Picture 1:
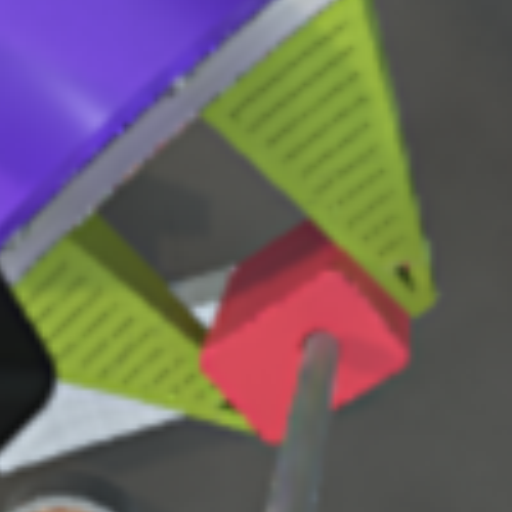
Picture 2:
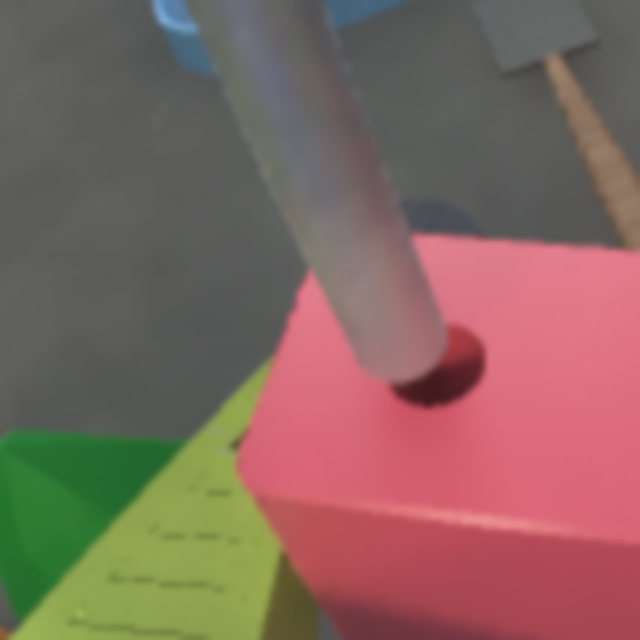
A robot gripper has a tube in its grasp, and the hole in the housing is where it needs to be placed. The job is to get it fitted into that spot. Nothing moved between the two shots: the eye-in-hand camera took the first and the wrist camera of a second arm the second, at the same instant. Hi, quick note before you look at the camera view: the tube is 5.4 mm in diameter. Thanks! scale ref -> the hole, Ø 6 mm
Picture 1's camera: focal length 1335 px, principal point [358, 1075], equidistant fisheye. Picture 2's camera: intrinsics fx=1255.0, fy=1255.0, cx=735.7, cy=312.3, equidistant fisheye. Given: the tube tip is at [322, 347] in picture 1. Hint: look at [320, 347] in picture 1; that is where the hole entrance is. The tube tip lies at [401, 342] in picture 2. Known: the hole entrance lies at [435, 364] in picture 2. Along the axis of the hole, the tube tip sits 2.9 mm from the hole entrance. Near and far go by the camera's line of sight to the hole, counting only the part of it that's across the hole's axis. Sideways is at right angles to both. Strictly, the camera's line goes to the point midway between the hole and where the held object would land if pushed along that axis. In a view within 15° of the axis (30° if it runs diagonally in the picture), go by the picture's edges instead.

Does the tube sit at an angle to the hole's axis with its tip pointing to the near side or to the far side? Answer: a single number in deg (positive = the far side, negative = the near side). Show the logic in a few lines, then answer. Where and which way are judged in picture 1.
Tip at [322, 347]
30 mm back along its center line: [306, 427]
If it were straight, that would be at [307, 440]
The difference has a component of 13.0 px to the near side
At about 6.64 px/mm, that's 13.0 / 6.64 = 2.0 mm
Its rear end leans asin(2.0 / 30) = 4° that way, so its tip points to the far side
So: 4

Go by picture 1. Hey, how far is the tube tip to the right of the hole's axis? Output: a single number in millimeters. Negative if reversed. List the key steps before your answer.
Tip at [322, 347], hole at [320, 347]
Gap along the axis ≈ 2.9 mm
Pushed straight in, it lands at [324, 340]
Its miss has a component of 2.4 px right
Scale that way ≈ 6.76 px/mm
Offset = 2.4 / 6.76 = 0.4 mm
So: 0.4

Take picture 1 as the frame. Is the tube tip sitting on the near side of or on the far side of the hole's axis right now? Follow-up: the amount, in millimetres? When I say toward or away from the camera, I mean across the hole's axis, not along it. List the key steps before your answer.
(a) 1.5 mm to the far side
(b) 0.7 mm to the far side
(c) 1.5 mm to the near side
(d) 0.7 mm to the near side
Picture 1: tip at [322, 347], hole at [320, 347]
Picture 2: tip at [401, 342], hole at [435, 364]
Let g be the gap along the axis, d the offset away from picture 1's camera, and s the offset to the right in picture 1
s ≈ 0.4 mm
In picture 1 it looks -0.1 mm out along the axis: 0.42 g + 0.91 d = -0.1
In picture 2 it looks 1.8 mm out along the axis: 0.62 g + 0.21 d + 0.76 s = 1.8
Solving: g = 2.9 mm, d = -1.5 mm
So: c
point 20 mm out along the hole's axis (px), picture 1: [310, 405]
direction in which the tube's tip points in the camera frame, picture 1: [0.05, -0.78, 0.62]
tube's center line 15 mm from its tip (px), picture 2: [319, 157]
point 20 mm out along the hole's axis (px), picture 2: [356, 101]
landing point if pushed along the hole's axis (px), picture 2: [411, 372]

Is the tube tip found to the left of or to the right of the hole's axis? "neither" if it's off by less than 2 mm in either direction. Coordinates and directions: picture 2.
neither

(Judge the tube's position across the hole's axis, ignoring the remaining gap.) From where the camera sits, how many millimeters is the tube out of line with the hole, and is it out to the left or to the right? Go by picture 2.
1.4 mm, to the left
